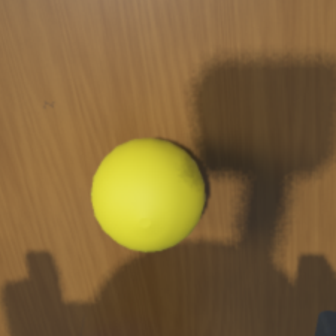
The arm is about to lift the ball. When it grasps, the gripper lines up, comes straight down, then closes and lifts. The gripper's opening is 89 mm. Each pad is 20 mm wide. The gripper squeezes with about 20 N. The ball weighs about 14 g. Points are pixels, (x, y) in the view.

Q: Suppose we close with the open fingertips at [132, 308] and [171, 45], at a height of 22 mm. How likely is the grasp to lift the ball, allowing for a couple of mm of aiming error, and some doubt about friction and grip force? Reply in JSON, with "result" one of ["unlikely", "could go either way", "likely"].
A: {"result": "could go either way"}
